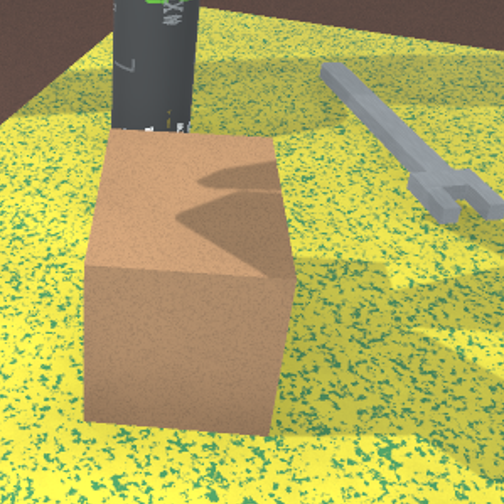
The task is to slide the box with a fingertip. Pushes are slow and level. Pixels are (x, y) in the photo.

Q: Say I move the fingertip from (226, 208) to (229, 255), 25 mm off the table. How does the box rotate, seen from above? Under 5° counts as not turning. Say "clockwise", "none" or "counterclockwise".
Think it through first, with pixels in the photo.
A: In the photo, it goes mostly down.
The center of mass is at (183, 271). Projected to the push's height, it's at (181, 298).
The push's line passes right of the center of mass.
Pushing down, right of the center of mass, turns it clockwise.
Answer: clockwise
